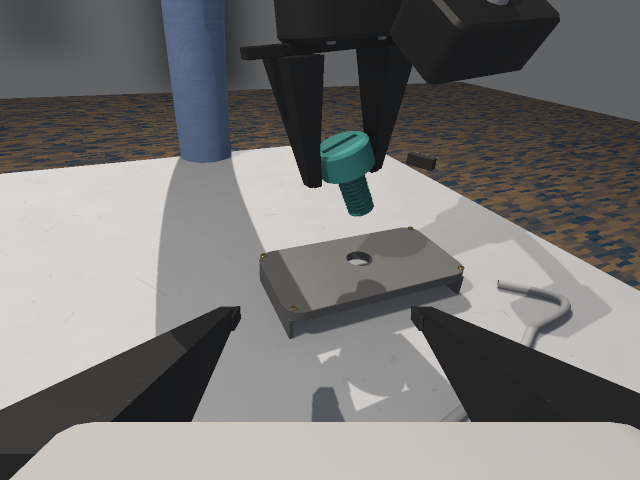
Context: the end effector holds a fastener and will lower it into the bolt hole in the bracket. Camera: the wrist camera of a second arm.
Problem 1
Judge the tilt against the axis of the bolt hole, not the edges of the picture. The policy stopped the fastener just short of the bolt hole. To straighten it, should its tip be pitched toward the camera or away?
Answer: Its tip should be pitched toward the camera.

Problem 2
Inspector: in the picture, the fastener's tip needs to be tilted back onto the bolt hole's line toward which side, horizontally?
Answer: Left

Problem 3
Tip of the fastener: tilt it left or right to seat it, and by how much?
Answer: Left by 20°

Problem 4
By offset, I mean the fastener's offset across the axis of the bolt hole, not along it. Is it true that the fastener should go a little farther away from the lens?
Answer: Yes

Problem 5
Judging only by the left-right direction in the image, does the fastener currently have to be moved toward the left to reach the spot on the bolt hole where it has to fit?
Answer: No

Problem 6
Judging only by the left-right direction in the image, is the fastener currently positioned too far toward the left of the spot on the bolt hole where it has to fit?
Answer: Yes
